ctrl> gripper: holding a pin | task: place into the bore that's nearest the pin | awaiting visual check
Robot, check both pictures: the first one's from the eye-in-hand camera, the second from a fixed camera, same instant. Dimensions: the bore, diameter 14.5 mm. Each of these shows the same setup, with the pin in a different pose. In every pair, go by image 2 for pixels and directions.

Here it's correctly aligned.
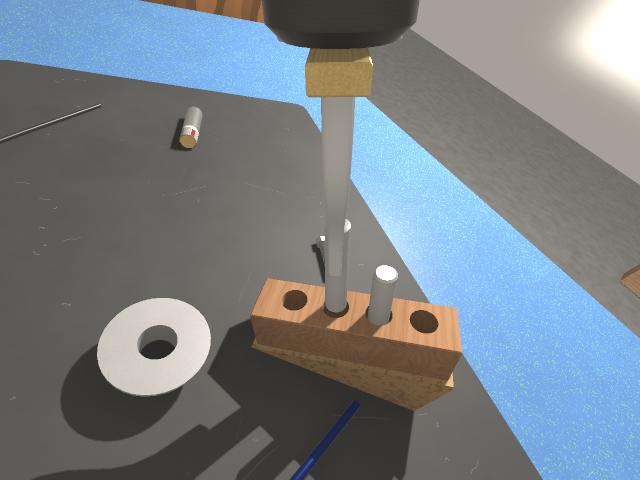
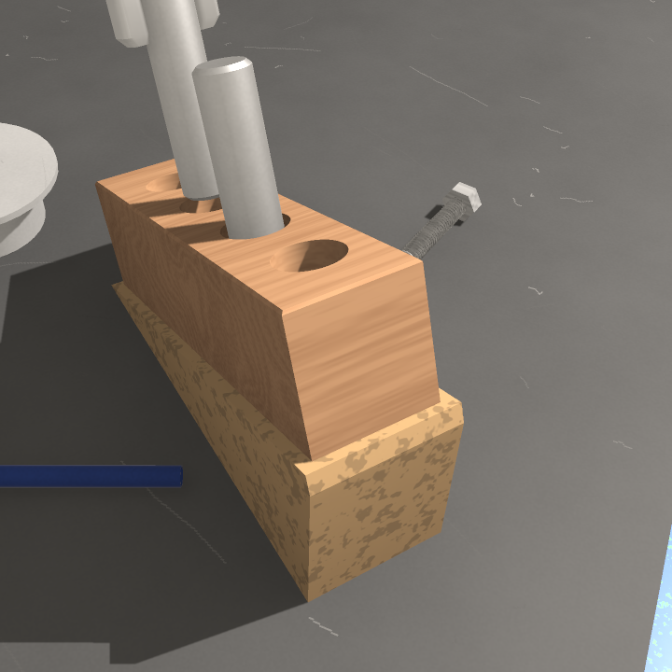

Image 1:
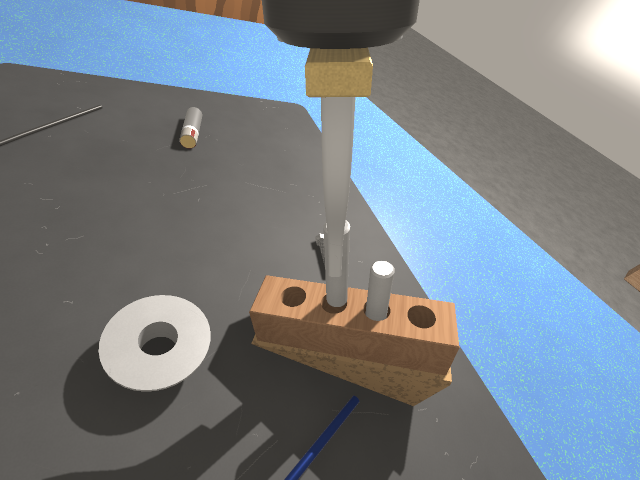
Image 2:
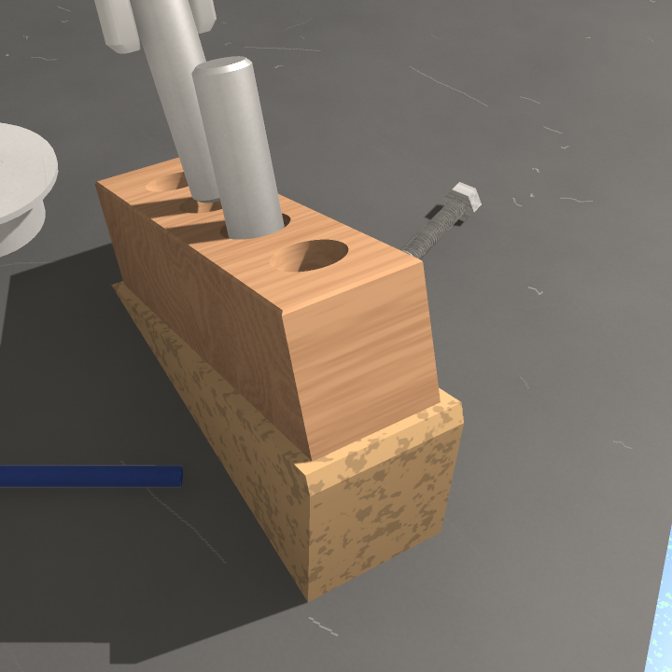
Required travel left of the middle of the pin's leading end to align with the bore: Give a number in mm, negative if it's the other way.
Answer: 1.8
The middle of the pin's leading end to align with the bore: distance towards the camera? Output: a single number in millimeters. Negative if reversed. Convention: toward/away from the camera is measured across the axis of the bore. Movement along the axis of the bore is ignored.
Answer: -0.7
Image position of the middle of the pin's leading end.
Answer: (218, 193)
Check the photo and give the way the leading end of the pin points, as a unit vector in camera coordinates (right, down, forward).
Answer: [0.22, 0.84, 0.49]
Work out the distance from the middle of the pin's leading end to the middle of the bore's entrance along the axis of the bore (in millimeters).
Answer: 1.6 mm
